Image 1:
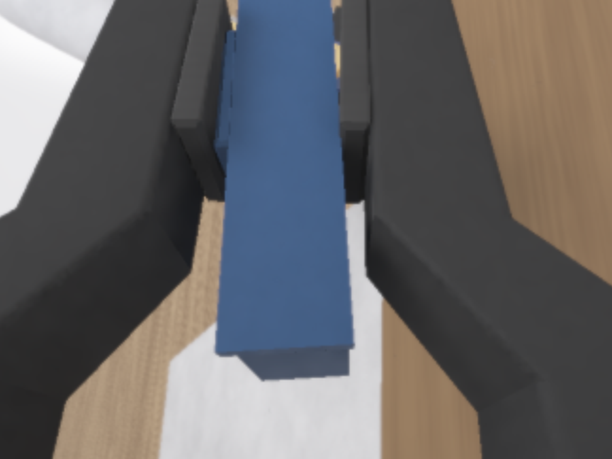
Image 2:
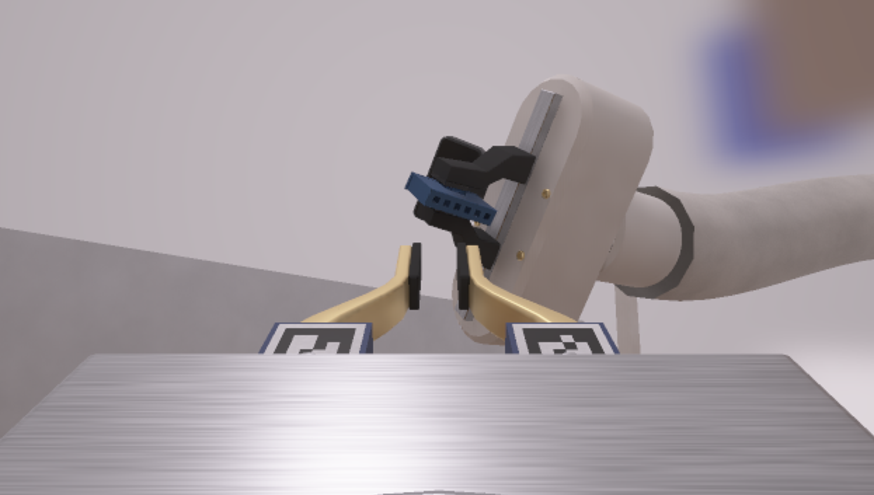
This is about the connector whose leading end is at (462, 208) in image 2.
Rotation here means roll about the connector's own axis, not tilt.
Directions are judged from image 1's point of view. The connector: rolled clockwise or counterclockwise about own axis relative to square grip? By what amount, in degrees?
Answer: Counterclockwise, 4°
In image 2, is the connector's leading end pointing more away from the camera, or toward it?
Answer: Toward
